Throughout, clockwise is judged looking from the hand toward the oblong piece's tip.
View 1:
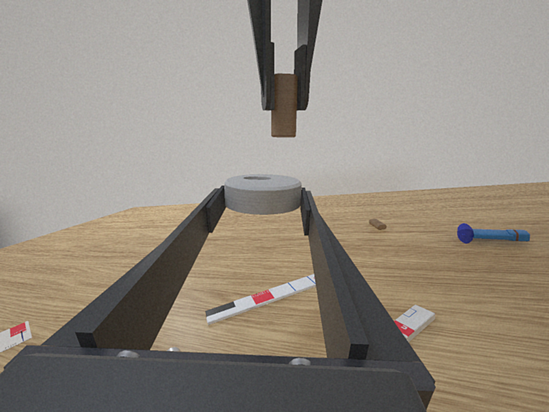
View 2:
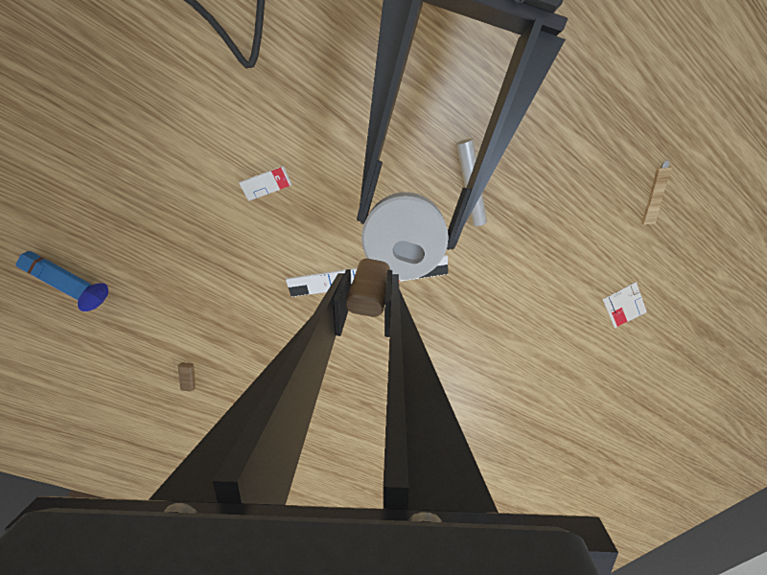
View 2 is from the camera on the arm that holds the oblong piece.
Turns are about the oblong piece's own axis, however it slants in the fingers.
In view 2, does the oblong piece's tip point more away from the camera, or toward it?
Away
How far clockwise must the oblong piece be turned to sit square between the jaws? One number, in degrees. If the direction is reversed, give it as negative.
-9.4
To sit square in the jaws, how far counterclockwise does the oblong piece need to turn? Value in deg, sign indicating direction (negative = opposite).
9.4
